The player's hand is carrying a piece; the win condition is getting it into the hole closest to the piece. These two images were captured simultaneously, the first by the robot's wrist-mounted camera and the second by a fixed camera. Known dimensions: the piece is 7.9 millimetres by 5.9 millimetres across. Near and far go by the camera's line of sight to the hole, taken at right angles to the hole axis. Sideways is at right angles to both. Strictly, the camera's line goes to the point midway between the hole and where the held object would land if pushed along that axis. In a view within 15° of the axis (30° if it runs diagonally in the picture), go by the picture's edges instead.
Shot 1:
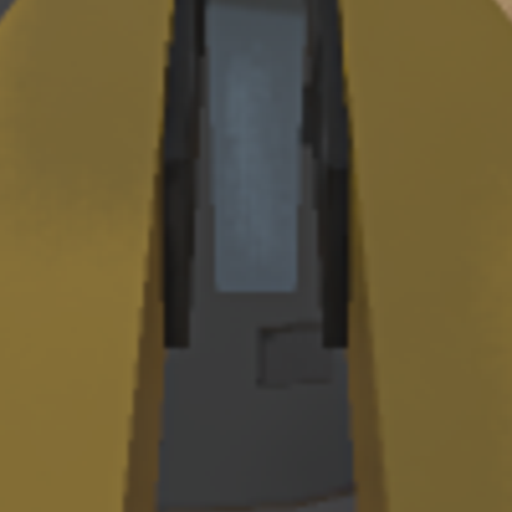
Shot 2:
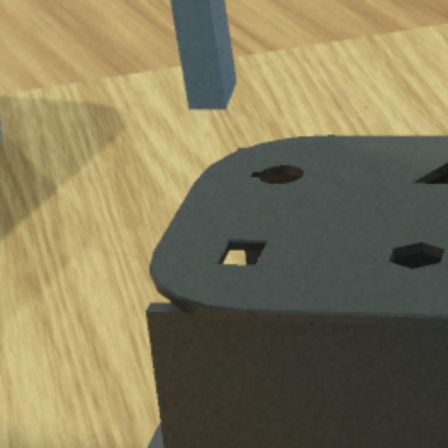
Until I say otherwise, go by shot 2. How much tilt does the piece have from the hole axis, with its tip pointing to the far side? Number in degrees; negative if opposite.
10
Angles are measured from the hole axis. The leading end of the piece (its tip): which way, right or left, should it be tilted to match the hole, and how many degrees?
Left, 3°
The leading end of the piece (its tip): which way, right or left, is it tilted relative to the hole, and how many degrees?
Right, 3°
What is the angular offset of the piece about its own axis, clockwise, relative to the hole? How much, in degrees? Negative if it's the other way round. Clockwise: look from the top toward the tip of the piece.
0
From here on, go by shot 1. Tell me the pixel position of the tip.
(255, 264)
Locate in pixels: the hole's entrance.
(295, 352)
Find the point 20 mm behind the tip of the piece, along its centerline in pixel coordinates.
(255, 164)
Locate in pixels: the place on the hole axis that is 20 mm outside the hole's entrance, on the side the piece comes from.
(265, 270)
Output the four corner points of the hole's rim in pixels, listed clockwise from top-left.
(260, 326), (330, 321), (332, 379), (260, 384)
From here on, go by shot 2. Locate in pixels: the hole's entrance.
(241, 251)
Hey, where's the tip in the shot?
(213, 97)
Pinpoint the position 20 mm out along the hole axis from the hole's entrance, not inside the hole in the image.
(229, 133)
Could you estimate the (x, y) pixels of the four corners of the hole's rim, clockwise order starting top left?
(229, 240), (265, 241), (254, 263), (217, 263)
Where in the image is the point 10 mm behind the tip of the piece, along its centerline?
(203, 38)
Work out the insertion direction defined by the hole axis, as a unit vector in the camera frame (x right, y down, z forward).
[0.09, 0.84, 0.53]
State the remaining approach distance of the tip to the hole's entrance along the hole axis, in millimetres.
25.9 mm
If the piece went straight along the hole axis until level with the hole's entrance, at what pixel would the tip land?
(229, 251)
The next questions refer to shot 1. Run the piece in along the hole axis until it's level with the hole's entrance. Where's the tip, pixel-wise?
(296, 371)
